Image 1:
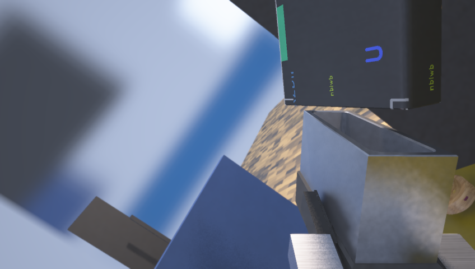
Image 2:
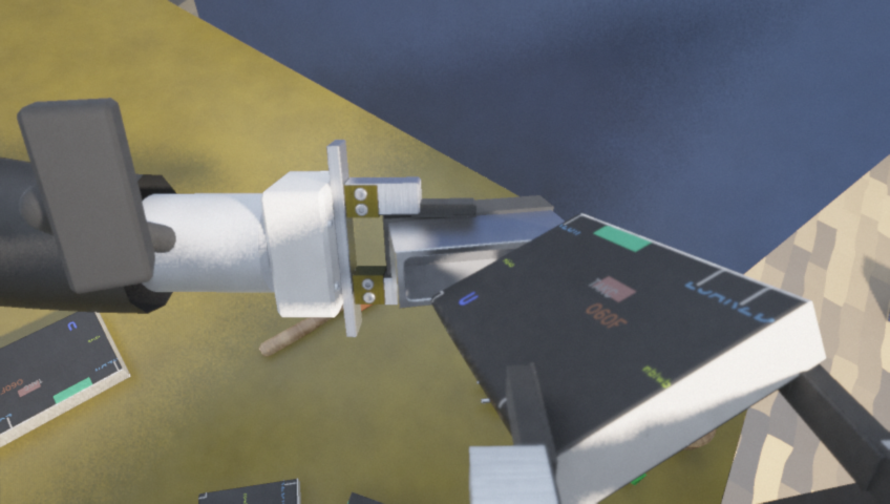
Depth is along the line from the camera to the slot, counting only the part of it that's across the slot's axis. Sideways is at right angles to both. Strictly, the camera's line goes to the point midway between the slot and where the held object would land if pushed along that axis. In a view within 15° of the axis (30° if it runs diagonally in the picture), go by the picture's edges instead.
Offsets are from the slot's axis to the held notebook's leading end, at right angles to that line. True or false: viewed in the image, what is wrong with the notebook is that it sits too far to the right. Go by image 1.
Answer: False
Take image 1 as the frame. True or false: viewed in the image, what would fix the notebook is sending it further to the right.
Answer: True
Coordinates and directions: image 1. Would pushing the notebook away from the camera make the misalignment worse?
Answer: Yes
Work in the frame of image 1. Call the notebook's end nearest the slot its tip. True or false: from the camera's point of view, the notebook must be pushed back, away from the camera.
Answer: False
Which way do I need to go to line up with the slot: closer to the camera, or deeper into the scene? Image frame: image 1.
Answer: Closer to the camera.
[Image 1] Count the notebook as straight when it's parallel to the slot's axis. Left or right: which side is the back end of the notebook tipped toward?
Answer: Left
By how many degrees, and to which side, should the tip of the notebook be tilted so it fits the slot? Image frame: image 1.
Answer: 8° to the left
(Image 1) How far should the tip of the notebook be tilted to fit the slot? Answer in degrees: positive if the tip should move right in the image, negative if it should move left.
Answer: -8°
